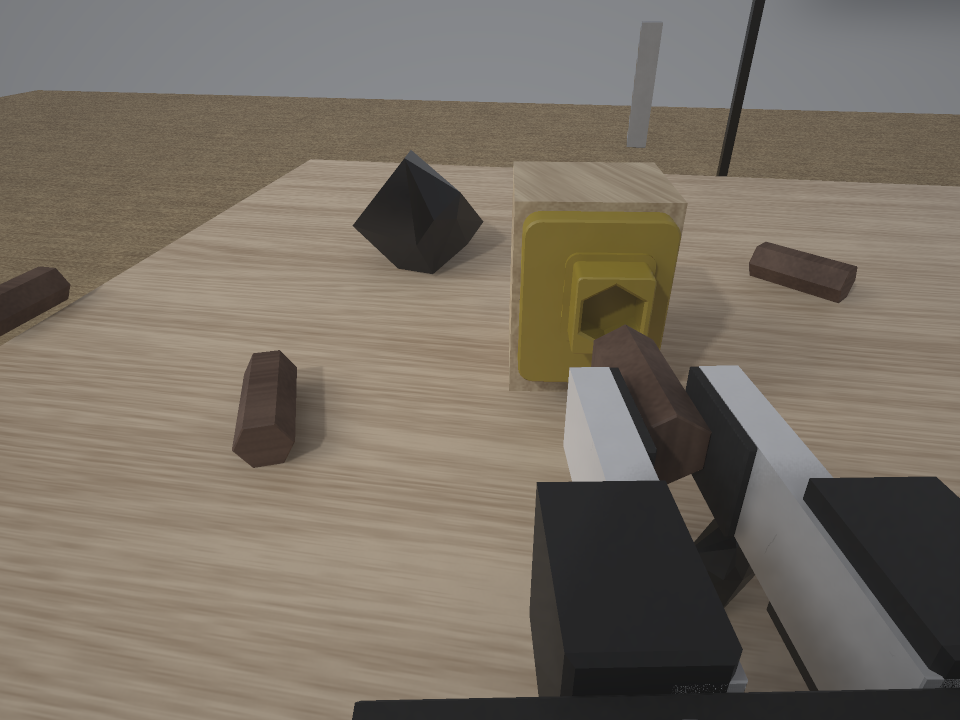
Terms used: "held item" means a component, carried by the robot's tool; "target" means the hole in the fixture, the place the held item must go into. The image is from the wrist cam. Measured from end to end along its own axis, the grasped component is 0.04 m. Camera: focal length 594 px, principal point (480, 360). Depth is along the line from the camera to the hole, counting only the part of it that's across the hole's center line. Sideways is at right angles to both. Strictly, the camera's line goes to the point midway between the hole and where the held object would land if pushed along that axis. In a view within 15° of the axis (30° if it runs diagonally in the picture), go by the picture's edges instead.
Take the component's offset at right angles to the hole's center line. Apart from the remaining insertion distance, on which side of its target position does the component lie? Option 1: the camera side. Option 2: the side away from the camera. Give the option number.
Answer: 2
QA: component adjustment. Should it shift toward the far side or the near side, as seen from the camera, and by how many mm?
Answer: Near side, 1.5 mm
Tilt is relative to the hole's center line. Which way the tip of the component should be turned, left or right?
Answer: It should be turned to the right.
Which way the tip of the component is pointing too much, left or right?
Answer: It points too much to the left.
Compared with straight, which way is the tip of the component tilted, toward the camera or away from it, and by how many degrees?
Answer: Away from the camera, 3°
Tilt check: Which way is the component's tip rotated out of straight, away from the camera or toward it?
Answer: The tip is rotated 3° away from the camera.
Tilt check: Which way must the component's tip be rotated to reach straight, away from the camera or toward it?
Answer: The tip must be rotated 3° toward the camera.
